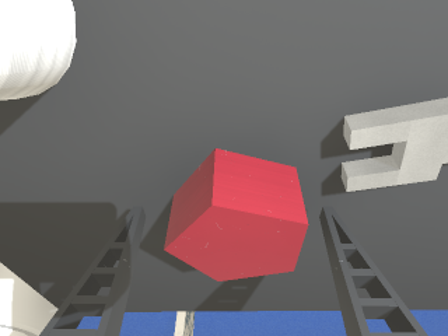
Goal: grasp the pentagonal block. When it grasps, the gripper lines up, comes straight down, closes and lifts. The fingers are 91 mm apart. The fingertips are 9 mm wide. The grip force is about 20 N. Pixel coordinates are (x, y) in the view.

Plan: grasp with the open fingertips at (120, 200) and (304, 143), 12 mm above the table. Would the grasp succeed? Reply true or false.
false
